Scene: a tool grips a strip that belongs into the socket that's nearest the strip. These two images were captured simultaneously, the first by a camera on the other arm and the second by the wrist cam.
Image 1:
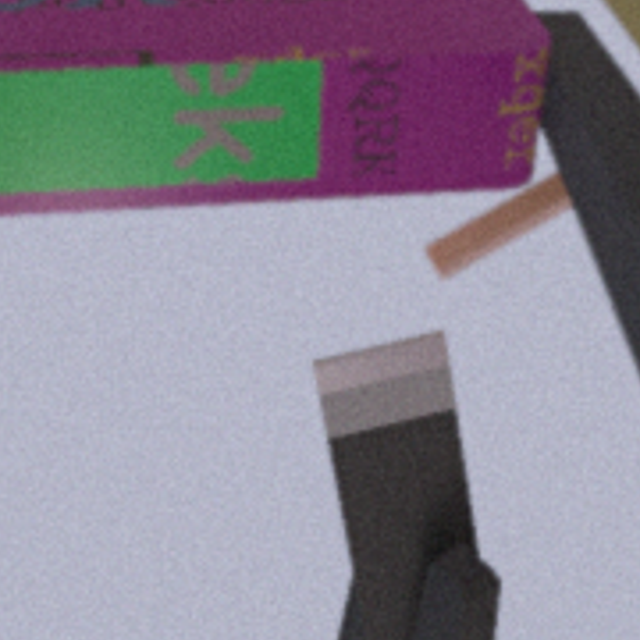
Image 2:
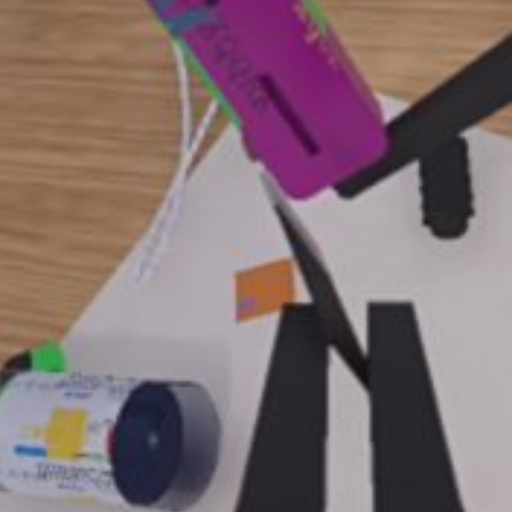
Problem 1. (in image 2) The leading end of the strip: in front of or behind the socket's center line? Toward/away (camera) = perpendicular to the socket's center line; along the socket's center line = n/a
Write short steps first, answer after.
Image 2: tip at (289, 210), socket at (289, 116)
Image 1: tip at (378, 347), socket at (367, 133)
Let g be the gap along the axis, d the offset away from image 2's camera, and s the offset to the right in image 2
s ≈ 0.5 mm
In image 2 it looks 13.9 mm out along the axis: 0.35 g + 0.94 d = 13.9
In image 1 it looks 24.5 mm out along the axis: 0.85 g - 0.39 d + 0.35 s = 24.5
Solving: g = 30.2 mm, d = 3.5 mm
Final answer: behind
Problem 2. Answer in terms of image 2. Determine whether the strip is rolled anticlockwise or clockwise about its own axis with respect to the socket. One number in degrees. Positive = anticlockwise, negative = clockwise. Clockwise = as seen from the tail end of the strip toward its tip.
-2
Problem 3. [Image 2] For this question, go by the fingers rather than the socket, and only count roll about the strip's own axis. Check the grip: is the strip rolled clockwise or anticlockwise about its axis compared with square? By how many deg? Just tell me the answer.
29° anticlockwise
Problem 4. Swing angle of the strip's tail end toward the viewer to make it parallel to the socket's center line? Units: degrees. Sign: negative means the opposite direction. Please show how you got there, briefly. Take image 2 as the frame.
Tip at (289, 210)
30 mm back along its center line: (338, 325)
If it were straight, that would be at (286, 313)
The difference has a component of 13.1 px away from the viewer
At about 6.92 px/mm, that's 13.1 / 6.92 = 1.9 mm
Its tail end leans asin(1.9 / 30) = 4° that way, so its tip points toward the viewer
Final answer: +4
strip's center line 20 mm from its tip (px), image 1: (403, 490)
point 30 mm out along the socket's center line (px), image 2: (287, 187)
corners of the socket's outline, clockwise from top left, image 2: (257, 79), (267, 73), (321, 152), (311, 158)
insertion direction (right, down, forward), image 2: [-0.05, -0.44, 0.90]
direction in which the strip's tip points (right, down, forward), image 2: [-0.26, -0.49, 0.83]
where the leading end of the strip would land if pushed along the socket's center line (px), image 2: (291, 136)
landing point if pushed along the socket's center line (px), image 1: (394, 124)
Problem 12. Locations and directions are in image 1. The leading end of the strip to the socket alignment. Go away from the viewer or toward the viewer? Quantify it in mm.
2.4 mm toward
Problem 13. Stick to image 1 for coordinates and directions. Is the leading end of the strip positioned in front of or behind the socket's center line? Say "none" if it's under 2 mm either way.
behind
